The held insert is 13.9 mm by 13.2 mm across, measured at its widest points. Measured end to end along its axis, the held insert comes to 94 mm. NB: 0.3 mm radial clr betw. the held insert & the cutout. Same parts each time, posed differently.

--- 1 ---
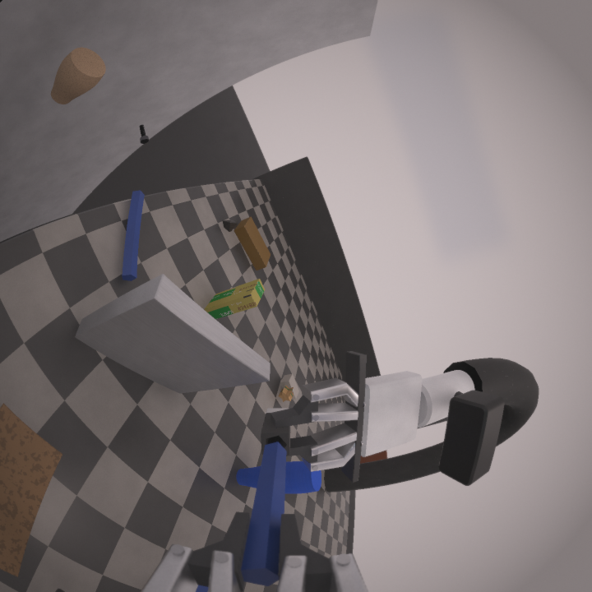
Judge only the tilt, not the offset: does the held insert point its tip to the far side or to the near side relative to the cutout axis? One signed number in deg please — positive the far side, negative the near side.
0

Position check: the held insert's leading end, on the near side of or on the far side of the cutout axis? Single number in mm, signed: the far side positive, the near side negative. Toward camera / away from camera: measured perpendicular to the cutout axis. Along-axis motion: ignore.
0.0

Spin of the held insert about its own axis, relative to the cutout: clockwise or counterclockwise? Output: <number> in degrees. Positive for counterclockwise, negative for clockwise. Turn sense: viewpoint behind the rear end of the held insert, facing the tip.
0

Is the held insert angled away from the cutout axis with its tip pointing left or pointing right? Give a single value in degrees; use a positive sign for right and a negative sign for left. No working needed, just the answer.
0

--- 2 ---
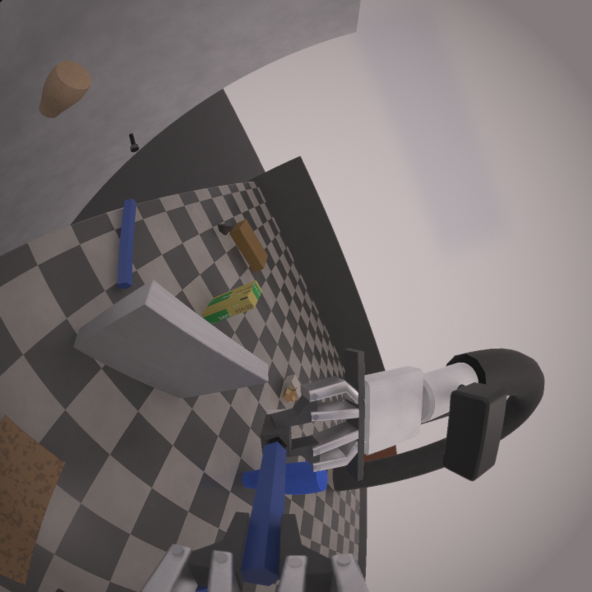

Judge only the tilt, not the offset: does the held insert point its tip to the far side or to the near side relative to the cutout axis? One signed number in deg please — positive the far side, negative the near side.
0

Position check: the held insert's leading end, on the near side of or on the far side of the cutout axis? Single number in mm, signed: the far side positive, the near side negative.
-0.1

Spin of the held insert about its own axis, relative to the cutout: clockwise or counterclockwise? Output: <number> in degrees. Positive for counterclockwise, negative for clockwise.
0

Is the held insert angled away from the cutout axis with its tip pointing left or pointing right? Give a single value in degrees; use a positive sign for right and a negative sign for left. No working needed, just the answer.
-1

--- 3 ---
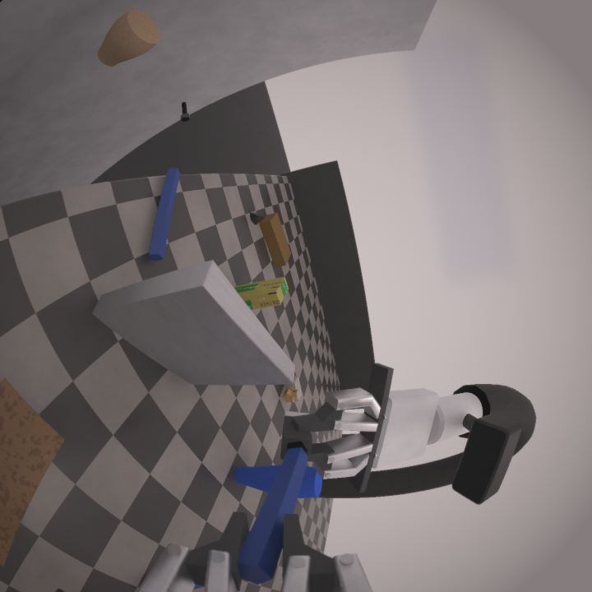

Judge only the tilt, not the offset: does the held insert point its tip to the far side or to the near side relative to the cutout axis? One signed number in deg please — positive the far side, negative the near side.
3

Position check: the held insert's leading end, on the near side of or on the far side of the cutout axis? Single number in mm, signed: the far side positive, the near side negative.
1.8

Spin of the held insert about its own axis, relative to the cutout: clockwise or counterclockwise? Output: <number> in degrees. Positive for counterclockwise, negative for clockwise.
2

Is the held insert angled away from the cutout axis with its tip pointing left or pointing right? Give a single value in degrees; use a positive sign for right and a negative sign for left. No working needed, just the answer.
10

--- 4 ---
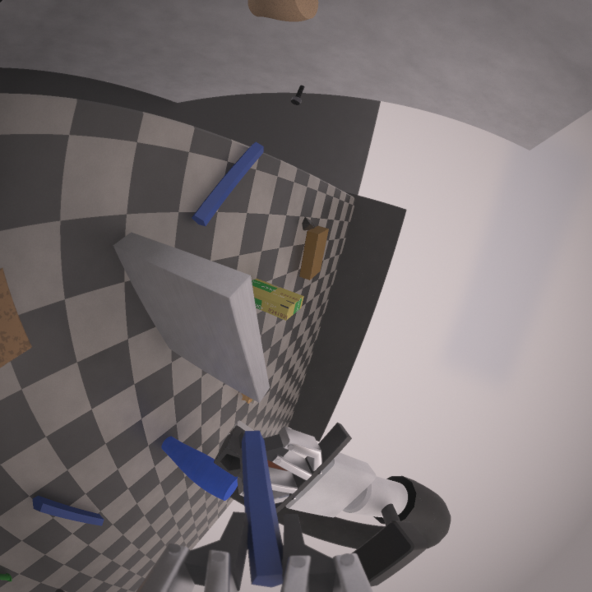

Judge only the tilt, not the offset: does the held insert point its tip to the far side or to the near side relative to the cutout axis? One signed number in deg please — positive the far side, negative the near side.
-4

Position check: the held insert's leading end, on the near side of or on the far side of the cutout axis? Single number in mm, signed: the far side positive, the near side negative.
-26.9

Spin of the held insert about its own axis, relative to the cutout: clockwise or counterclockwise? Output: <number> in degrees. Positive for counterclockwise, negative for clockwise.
19

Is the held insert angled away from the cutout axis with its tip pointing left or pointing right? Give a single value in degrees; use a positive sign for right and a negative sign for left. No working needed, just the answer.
-12

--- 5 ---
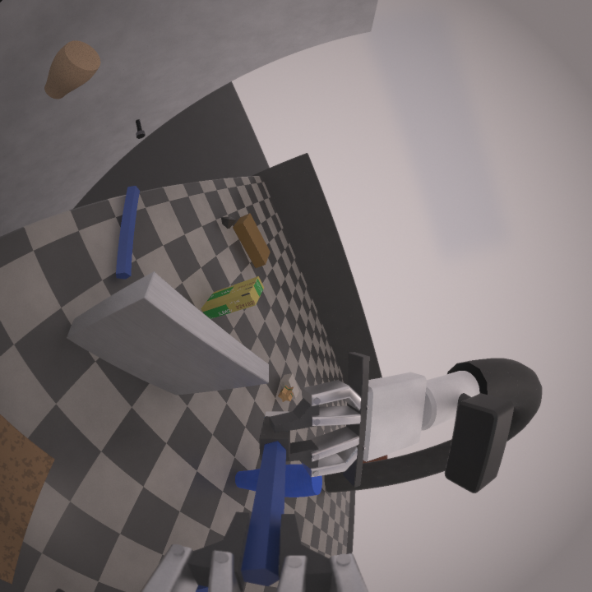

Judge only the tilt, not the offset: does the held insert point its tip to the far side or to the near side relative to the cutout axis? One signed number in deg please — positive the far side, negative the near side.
0

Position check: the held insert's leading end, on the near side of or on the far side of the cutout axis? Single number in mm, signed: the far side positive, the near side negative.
-0.2

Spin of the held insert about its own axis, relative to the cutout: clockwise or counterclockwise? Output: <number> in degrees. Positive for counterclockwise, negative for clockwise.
0

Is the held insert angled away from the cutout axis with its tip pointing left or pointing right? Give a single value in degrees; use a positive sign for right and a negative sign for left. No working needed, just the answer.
0

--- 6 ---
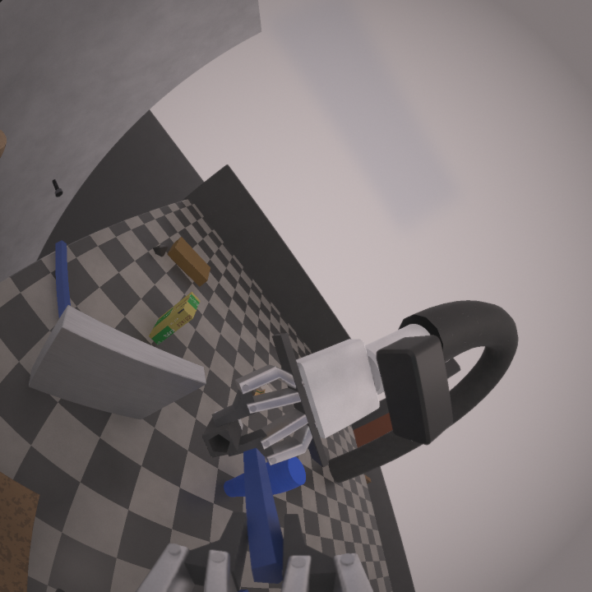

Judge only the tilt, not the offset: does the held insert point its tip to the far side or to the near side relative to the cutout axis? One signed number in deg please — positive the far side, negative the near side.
4

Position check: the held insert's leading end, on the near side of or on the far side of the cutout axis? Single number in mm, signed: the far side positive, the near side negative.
0.7

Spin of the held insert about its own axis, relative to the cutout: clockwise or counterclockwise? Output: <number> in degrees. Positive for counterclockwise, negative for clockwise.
-16

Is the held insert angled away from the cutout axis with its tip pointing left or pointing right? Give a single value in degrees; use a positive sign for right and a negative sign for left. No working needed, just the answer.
-5

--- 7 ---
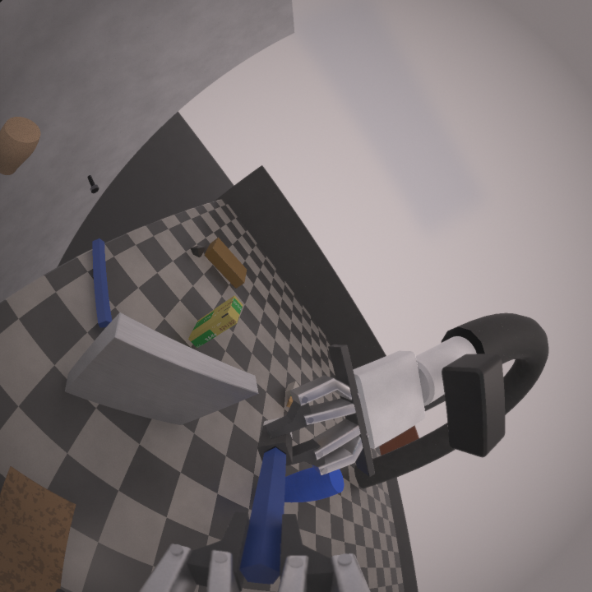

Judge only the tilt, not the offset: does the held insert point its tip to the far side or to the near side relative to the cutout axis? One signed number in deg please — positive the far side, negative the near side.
2

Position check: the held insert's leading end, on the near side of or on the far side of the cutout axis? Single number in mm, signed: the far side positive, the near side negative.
0.1

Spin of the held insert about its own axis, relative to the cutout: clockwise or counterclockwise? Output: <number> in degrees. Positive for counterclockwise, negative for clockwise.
-1

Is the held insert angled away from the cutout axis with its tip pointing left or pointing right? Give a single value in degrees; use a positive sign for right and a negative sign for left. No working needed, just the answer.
0

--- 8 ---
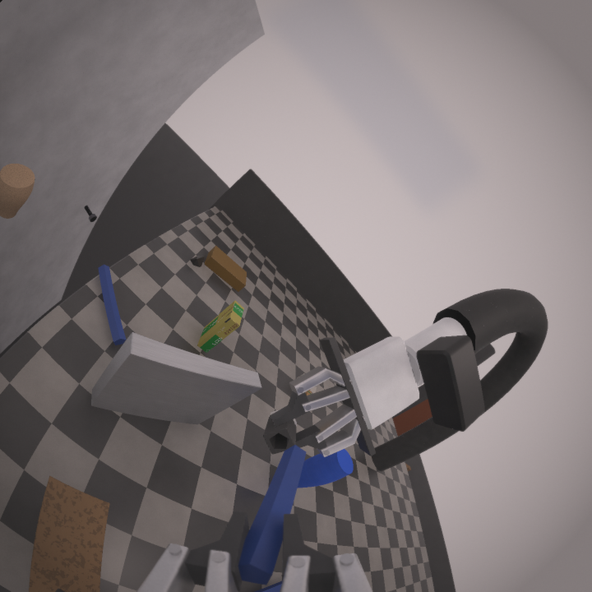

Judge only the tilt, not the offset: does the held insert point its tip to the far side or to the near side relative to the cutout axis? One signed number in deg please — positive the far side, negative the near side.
1

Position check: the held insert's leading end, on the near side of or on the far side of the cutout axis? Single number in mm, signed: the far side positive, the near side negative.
-6.2

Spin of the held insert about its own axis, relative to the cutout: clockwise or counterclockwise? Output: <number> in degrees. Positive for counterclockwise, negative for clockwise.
-1

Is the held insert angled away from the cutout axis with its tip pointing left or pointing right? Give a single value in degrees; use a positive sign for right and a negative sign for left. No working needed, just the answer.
7
